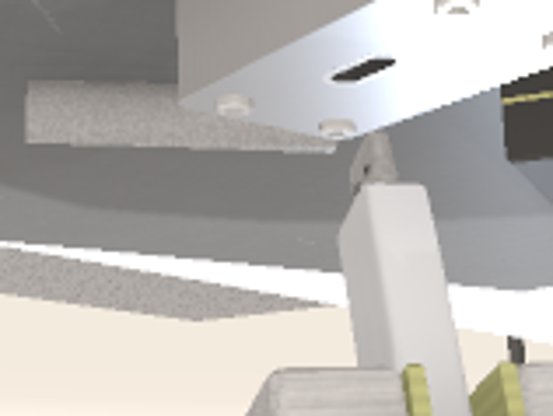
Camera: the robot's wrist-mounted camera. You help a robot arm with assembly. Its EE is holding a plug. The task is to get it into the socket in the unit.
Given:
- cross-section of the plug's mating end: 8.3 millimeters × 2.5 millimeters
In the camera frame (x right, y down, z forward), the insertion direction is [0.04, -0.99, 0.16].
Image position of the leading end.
(367, 152)

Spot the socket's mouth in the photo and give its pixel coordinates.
(363, 69)

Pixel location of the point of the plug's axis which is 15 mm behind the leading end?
(393, 280)

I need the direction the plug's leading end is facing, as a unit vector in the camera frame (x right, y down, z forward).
[0.00, -0.88, 0.48]

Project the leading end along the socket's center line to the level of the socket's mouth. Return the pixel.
(363, 69)

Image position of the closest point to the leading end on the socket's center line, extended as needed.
(367, 153)

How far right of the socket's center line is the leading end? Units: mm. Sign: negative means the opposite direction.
0.0

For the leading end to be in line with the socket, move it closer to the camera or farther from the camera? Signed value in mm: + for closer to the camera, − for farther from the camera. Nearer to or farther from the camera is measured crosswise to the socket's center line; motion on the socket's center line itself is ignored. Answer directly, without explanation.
-0.1

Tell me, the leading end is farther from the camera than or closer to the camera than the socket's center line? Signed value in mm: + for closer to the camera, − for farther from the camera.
0.1

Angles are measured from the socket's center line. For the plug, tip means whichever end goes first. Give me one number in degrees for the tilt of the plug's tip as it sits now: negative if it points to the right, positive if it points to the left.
+8°

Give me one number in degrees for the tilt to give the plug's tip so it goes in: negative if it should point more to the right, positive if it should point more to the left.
-8°

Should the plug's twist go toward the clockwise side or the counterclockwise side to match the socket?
clockwise

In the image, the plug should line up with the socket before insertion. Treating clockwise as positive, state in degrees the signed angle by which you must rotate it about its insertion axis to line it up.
+23°

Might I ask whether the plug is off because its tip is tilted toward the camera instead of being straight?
No

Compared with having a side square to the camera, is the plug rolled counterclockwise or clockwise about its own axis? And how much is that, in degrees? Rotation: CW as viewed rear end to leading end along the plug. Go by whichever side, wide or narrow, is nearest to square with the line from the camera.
23 degrees clockwise
